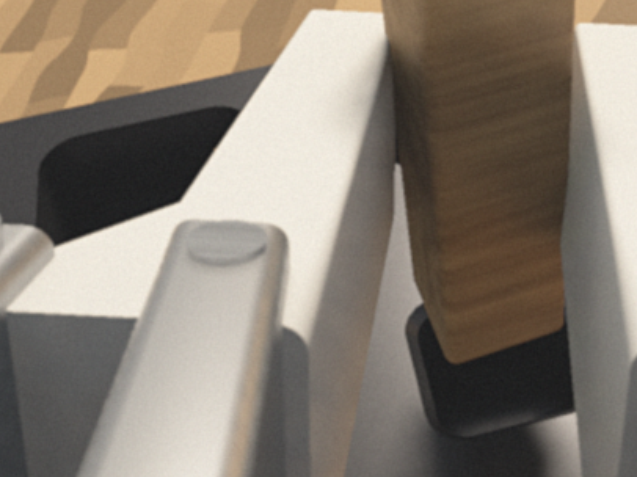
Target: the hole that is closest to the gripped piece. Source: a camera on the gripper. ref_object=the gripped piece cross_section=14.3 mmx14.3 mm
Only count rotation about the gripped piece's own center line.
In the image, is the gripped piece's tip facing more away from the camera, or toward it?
away
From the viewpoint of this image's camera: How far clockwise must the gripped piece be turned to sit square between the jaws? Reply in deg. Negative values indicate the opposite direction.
+23
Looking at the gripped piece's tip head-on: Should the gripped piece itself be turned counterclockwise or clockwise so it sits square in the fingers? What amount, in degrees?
23 degrees counterclockwise
